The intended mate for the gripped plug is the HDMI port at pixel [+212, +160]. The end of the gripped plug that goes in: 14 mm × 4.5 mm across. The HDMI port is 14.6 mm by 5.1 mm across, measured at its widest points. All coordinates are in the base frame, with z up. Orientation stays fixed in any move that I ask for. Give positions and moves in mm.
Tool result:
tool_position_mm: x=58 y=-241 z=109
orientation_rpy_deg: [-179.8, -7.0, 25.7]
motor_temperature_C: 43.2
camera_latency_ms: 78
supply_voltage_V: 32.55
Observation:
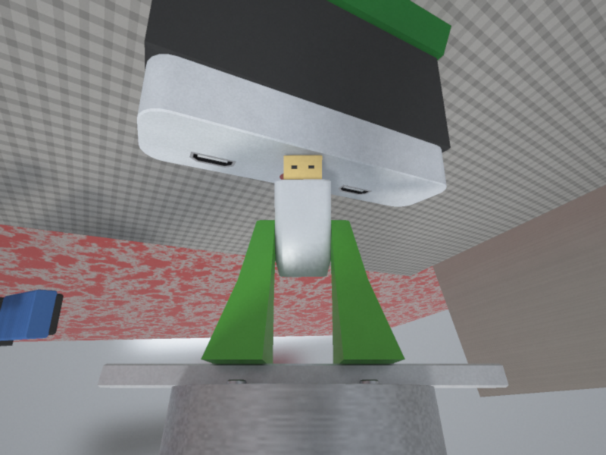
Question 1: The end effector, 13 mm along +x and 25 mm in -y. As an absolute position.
x=71 y=-266 z=109
